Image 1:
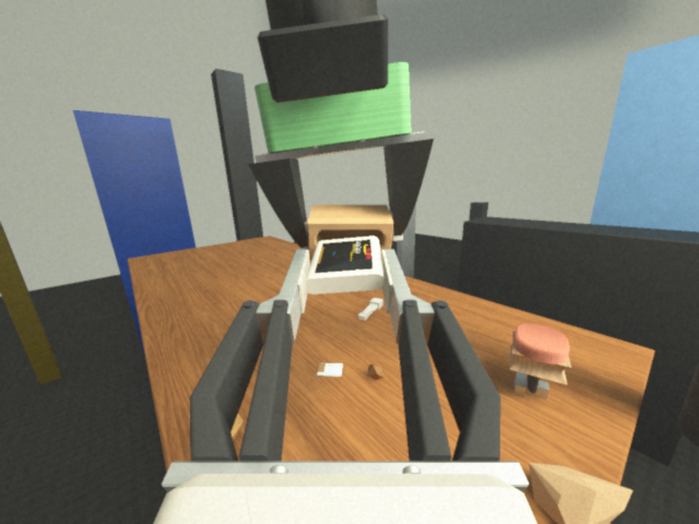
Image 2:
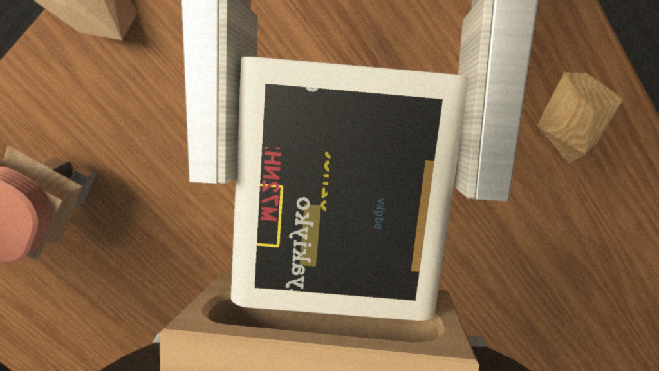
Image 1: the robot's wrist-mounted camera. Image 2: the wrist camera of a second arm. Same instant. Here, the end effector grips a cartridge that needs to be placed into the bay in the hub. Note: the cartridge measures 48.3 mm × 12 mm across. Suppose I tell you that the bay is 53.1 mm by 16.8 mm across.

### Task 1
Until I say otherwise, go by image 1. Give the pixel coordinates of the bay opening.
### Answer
x=350, y=240
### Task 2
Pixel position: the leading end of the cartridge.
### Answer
x=347, y=245
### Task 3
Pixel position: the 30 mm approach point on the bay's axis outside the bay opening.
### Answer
x=351, y=260
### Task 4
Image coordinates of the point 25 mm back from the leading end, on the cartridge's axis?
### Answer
x=346, y=260
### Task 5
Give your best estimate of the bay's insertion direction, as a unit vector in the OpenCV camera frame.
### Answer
[0.00, -0.53, 0.85]
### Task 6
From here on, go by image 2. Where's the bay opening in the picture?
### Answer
x=321, y=313
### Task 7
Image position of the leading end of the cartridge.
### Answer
x=333, y=302
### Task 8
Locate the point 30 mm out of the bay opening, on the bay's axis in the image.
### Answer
x=327, y=185
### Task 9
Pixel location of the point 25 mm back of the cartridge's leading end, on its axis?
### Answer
x=342, y=201
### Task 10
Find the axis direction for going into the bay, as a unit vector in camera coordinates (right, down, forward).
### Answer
[-0.04, 0.99, 0.14]
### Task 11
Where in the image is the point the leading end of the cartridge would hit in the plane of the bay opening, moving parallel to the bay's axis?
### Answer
x=332, y=307
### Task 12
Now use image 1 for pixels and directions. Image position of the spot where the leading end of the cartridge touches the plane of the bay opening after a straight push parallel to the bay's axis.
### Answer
x=347, y=244
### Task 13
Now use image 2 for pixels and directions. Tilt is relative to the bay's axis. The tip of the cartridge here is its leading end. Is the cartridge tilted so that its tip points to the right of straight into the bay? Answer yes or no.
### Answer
no
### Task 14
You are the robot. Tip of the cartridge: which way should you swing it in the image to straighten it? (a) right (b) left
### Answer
a
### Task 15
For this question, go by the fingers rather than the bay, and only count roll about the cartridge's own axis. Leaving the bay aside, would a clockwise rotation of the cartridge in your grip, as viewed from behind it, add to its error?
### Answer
No
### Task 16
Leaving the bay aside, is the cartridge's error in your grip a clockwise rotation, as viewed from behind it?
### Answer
No
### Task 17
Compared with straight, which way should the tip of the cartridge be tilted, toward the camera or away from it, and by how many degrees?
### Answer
Toward the camera, 3°
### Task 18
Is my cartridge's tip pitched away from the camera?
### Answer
Yes.
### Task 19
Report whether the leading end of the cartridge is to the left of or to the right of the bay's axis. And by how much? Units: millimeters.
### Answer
2.6 mm right
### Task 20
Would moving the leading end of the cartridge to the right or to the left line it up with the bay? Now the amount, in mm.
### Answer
2.6 mm left
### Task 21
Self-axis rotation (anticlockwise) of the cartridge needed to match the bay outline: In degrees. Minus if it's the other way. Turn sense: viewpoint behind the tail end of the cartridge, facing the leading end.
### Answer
-7
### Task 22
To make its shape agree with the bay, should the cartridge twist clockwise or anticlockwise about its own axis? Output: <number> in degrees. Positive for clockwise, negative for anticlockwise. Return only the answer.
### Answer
7
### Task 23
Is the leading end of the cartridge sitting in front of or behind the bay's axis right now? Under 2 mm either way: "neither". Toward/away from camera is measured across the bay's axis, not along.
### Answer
behind
